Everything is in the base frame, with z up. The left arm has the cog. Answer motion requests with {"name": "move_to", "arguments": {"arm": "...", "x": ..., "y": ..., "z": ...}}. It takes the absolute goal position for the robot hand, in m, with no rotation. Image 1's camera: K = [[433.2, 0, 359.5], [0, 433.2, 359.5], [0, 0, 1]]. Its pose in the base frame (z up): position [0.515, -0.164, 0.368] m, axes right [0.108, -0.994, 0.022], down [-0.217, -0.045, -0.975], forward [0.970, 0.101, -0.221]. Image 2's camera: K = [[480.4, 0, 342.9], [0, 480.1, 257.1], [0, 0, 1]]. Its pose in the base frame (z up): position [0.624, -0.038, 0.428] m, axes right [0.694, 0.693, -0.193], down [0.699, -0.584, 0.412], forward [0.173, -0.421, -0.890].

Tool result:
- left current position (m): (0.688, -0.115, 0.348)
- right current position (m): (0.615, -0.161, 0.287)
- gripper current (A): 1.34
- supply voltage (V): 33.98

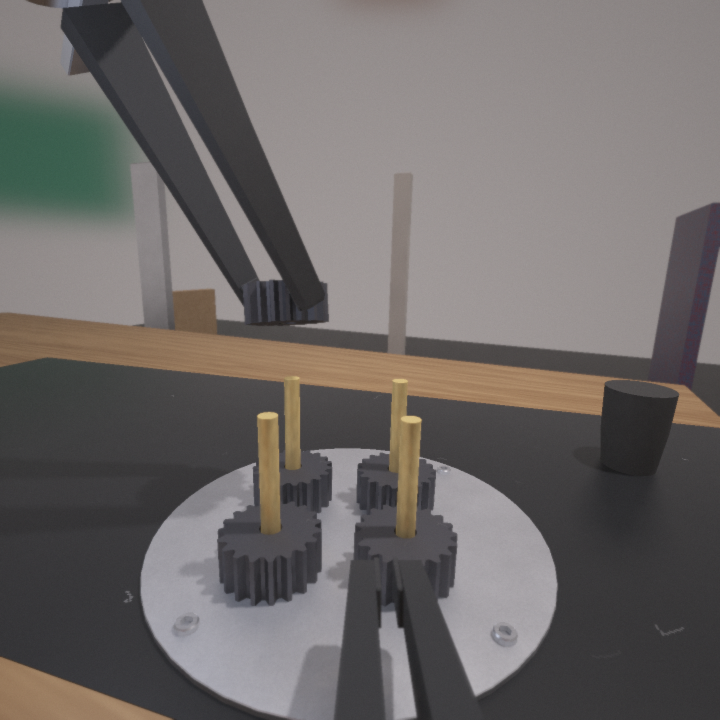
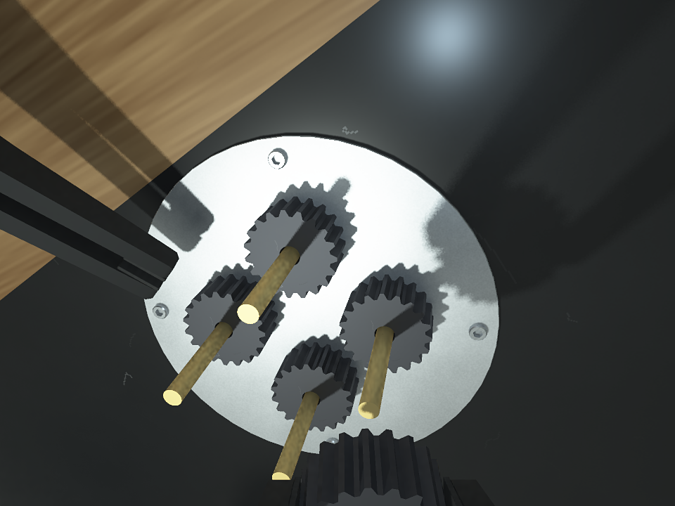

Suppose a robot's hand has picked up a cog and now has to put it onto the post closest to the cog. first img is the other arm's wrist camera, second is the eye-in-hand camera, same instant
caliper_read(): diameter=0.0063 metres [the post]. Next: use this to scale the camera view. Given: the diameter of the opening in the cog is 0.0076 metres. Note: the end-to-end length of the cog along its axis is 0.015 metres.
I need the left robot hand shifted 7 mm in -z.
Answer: {"name": "move_to", "arguments": {"arm": "left", "x": 0.688, "y": -0.115, "z": 0.341}}
